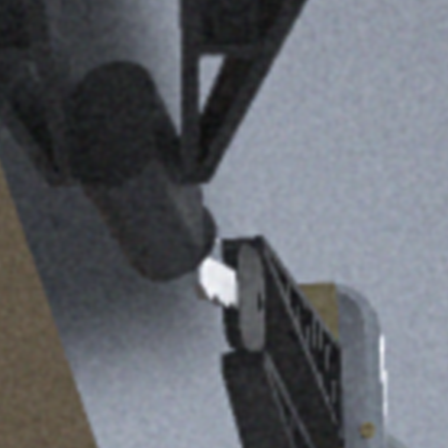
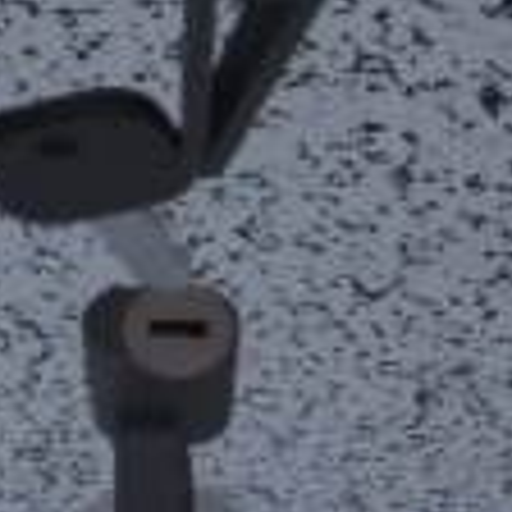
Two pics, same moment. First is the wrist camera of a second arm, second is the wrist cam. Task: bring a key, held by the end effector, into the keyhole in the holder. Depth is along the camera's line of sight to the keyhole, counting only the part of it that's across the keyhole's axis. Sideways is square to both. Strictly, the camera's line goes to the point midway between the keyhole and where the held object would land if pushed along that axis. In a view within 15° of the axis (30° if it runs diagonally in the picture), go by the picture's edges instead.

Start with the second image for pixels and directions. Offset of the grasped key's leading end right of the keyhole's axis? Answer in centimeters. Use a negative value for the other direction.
0.00
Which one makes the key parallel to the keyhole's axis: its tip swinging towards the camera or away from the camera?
towards
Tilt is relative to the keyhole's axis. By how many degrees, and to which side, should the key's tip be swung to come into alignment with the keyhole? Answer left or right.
18 degrees, left
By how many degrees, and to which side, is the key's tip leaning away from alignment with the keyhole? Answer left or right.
18 degrees, right
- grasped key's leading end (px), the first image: [194, 275]
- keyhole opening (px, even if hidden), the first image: [172, 237]
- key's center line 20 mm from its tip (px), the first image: [228, 292]
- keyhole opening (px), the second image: [178, 328]
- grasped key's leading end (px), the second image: [178, 280]
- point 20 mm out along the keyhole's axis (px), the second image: [178, 248]
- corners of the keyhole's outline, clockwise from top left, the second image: [148, 319], [208, 320], [208, 337], [147, 336]
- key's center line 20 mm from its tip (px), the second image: [118, 206]
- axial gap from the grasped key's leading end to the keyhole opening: 1.28 cm
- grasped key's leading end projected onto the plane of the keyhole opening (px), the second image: [178, 329]
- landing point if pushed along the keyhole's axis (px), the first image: [173, 237]
